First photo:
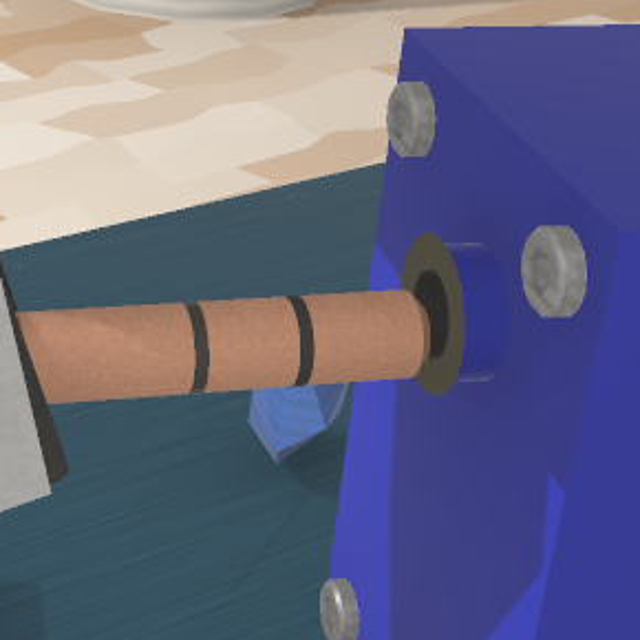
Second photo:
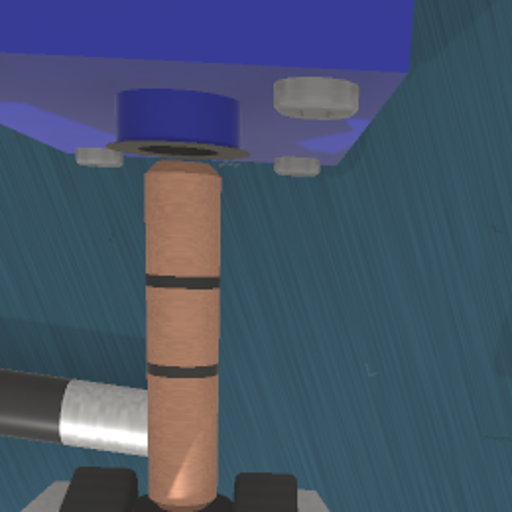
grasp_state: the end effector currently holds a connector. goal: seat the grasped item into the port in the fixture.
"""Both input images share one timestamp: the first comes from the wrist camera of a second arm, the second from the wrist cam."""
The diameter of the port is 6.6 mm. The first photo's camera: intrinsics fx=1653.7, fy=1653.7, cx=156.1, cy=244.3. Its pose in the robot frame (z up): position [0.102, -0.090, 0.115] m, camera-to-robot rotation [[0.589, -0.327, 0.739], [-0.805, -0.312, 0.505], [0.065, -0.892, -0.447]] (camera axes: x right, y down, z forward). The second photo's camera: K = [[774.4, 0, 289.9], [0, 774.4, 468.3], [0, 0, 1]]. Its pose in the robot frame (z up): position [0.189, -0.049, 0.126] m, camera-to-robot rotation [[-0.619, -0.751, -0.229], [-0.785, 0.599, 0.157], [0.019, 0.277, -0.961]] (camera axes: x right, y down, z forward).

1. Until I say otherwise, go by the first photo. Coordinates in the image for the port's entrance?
(431, 314)

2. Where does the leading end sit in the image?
(418, 332)

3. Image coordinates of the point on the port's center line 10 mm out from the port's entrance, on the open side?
(298, 322)

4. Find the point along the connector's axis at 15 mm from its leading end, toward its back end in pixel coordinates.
(217, 346)

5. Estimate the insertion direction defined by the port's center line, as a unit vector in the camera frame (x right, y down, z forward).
[0.97, -0.05, 0.23]

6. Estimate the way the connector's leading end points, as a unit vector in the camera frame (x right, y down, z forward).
[0.97, -0.05, 0.23]

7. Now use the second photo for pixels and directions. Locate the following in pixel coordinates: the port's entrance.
(179, 150)

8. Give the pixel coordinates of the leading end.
(183, 163)

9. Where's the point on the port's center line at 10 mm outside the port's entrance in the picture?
(178, 277)

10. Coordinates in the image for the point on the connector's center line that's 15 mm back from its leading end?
(183, 344)

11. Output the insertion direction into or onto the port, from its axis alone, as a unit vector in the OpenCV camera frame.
[0.04, -0.96, -0.28]

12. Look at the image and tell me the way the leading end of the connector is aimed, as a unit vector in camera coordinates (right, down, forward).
[0.04, -0.96, -0.28]

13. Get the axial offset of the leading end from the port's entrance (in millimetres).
1

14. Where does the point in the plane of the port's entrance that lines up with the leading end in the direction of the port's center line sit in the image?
(183, 152)

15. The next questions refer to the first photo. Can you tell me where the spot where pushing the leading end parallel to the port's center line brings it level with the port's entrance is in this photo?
(429, 332)

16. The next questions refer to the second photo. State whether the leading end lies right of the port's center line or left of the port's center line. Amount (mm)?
0 mm

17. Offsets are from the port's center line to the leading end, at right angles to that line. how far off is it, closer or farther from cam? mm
farther, 1 mm

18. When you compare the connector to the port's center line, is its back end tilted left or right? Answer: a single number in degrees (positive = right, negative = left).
0.2

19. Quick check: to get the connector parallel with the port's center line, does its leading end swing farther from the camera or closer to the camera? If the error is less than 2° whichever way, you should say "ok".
ok

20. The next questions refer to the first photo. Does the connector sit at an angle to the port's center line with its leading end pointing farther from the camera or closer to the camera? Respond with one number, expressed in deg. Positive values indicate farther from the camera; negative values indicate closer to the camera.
0.0
